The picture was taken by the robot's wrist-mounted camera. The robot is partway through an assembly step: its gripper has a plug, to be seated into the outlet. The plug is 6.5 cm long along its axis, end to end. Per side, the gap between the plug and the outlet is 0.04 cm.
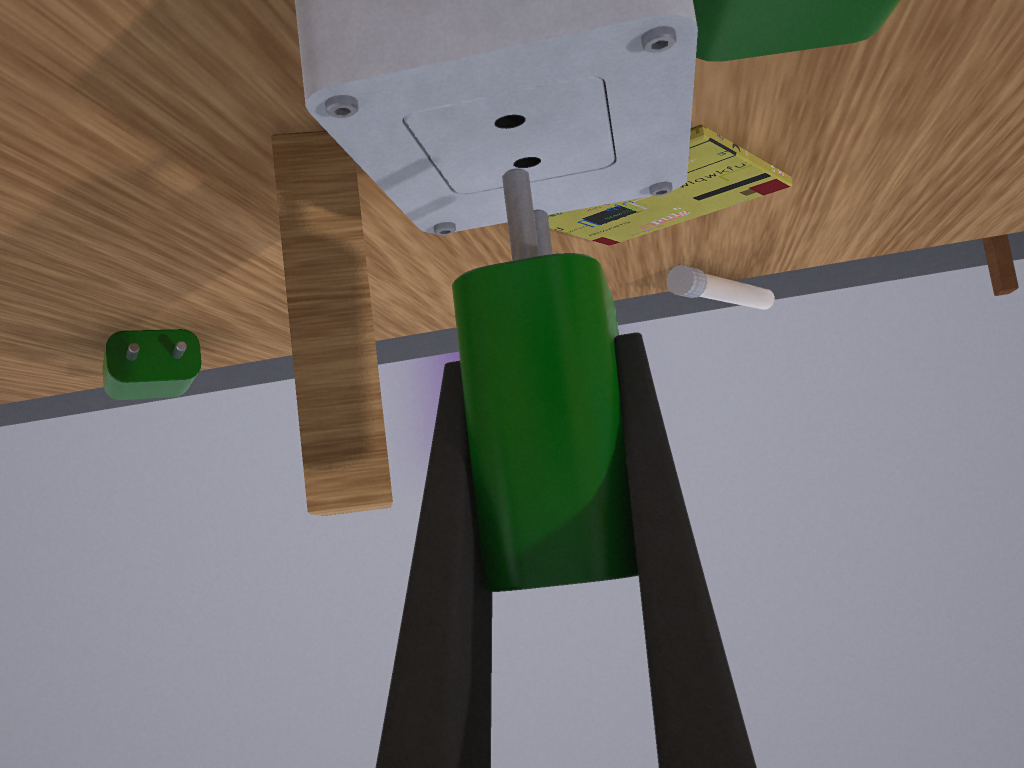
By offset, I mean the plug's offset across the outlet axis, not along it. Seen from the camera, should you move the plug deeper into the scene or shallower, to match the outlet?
Deeper

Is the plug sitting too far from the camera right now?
No

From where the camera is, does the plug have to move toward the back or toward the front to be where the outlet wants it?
back

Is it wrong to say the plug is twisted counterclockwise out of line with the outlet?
No

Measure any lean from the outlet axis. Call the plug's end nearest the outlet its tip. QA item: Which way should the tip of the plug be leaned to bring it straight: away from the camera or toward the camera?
The tip should be leaned 2.9° toward the camera.

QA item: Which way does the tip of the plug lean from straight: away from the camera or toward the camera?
The tip leans 2.9° away from the camera.

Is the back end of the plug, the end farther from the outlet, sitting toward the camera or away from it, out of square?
Toward the camera
